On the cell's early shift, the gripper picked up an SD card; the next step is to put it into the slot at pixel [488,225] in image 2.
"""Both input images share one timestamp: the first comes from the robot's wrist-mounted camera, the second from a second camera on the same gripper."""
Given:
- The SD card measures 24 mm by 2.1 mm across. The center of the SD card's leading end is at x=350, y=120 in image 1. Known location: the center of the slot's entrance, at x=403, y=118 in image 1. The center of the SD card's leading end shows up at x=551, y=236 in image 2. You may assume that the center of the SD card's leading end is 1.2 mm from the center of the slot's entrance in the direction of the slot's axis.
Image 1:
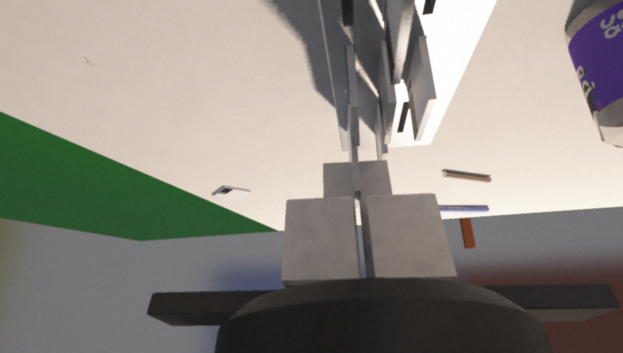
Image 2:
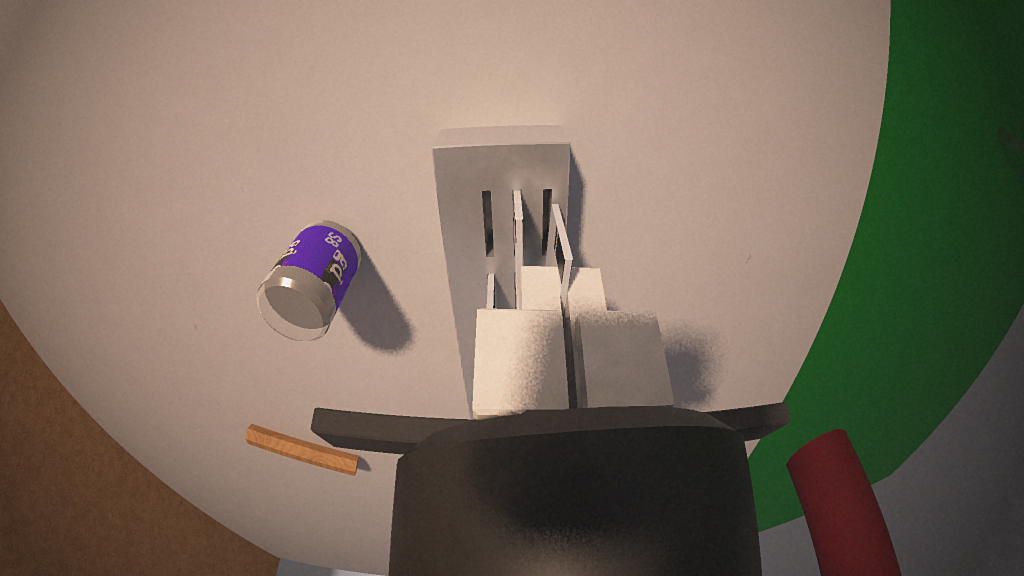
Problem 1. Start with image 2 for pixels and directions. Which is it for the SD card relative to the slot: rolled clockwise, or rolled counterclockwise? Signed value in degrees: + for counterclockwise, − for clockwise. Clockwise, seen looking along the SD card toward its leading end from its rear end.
-4
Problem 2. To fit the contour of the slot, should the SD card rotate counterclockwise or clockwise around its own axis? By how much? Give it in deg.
Counterclockwise, 4°
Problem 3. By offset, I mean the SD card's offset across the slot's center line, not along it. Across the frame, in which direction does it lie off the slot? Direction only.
right
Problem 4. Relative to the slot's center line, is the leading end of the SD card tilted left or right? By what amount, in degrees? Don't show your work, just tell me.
0°
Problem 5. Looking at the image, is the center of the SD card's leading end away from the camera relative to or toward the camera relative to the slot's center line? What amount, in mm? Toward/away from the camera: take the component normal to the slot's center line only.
Away, 5.2 mm
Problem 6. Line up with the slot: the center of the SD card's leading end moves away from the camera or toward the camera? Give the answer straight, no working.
Toward
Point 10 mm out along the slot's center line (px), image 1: x=406, y=141
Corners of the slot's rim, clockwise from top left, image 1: x=403, y=101, x=411, y=100, x=403, y=132, x=396, y=133
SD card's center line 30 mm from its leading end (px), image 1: x=355, y=195
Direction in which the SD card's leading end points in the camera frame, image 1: [-0.02, -0.94, 0.33]
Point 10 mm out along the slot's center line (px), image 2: x=487, y=240
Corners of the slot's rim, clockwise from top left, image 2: x=481, y=190, x=490, y=190, x=494, y=256, x=486, y=257
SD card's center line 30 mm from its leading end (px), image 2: x=562, y=292
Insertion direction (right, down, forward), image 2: [0.00, -0.60, 0.80]
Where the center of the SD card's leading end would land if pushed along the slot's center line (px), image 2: x=550, y=234
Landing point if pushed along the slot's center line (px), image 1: x=350, y=118
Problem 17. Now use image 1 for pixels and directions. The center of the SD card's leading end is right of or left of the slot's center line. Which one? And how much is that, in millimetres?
Left, 20.2 mm
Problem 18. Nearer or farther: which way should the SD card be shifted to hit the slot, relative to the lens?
Farther
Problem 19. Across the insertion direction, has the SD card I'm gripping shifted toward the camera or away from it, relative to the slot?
It has shifted toward the camera.
